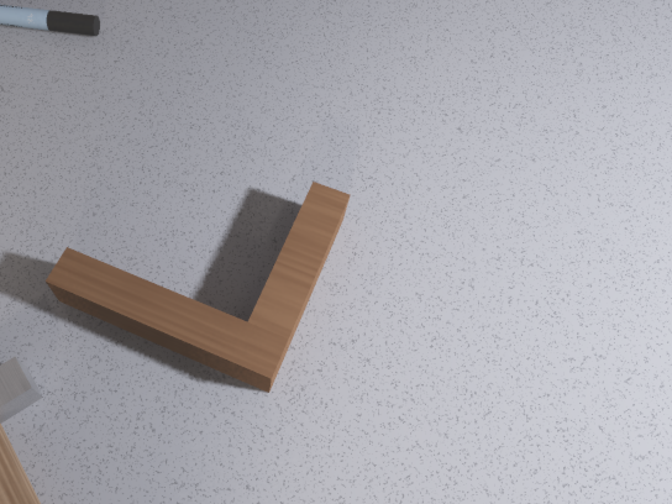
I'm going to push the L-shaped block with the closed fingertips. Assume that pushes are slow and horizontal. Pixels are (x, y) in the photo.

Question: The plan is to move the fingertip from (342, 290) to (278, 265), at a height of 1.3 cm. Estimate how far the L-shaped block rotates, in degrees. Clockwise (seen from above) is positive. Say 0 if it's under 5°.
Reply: -8

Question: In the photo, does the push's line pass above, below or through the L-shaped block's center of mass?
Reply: Above it

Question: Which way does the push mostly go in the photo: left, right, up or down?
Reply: left
